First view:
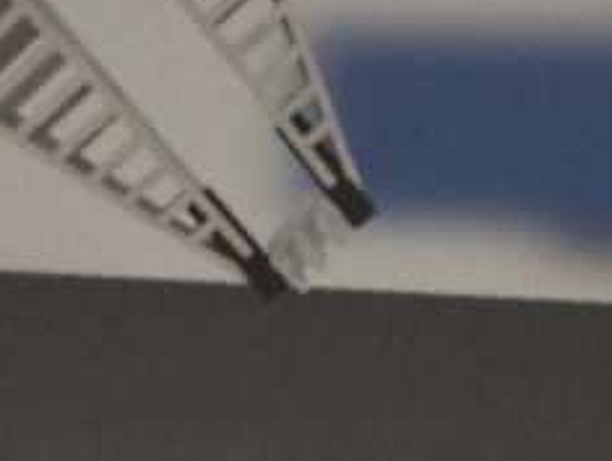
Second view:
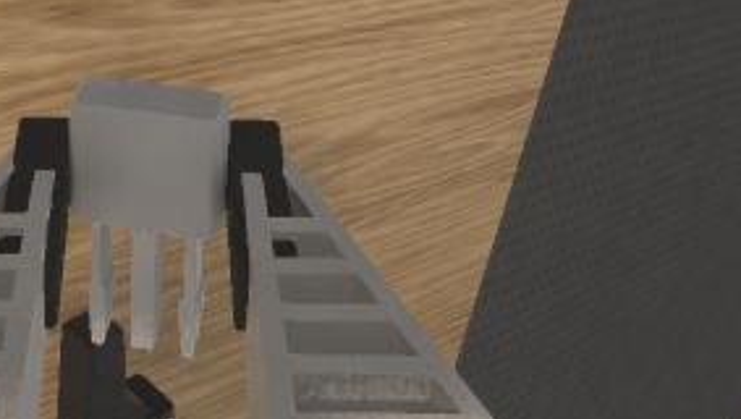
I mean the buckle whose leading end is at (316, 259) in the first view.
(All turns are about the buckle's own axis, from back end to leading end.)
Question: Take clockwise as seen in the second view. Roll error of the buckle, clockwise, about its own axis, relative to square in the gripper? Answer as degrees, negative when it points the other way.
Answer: +11.1
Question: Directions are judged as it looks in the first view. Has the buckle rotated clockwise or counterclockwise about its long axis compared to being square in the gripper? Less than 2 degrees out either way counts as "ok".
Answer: counterclockwise
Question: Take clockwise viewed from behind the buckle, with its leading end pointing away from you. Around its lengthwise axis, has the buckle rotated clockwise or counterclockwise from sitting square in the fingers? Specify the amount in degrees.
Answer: clockwise, 11.1 degrees
